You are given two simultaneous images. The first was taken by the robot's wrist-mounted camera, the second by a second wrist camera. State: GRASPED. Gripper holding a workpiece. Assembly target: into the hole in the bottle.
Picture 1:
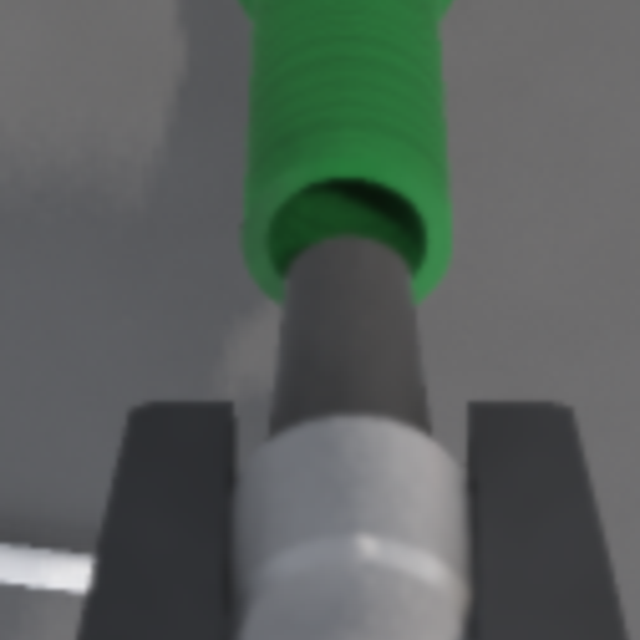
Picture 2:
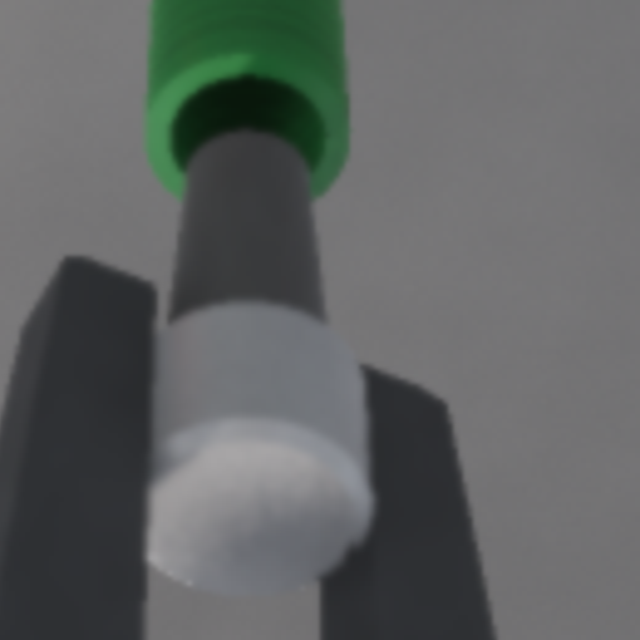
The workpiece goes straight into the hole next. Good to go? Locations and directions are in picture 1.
Yes. It's lined up and straight, so guide it straight in.
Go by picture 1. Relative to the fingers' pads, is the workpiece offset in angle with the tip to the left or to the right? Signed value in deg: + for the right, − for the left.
0
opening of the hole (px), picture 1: (347, 242)
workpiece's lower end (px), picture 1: (348, 287)
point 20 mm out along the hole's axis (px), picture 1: (348, 419)
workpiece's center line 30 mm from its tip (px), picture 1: (351, 582)
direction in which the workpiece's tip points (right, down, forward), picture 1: [0.00, -0.55, 0.84]
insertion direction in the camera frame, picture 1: [0.01, -0.55, 0.84]
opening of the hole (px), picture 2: (247, 139)
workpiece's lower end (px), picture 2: (247, 181)
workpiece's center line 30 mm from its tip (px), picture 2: (247, 464)
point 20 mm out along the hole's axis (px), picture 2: (248, 309)
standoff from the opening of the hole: 5.4 mm
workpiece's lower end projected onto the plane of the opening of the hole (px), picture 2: (246, 138)
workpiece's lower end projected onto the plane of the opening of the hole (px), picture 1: (348, 242)
